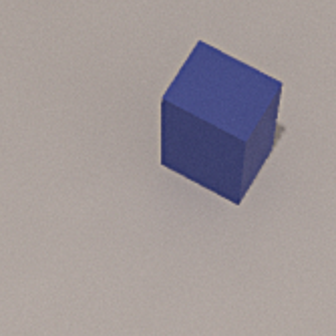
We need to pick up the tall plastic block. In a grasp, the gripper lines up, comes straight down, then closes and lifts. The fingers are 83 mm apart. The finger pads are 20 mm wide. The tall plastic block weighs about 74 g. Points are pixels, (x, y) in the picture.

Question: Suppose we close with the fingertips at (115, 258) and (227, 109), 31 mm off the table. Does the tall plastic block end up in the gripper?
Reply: No
